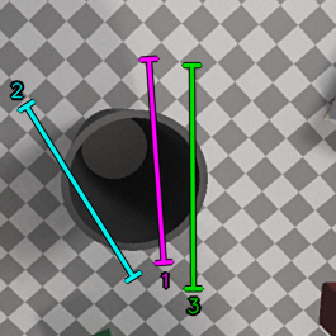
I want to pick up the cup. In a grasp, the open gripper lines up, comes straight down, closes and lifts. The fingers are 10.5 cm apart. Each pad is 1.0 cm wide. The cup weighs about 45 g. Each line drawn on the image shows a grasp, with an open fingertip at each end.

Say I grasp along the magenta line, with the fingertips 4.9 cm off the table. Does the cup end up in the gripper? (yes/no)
yes
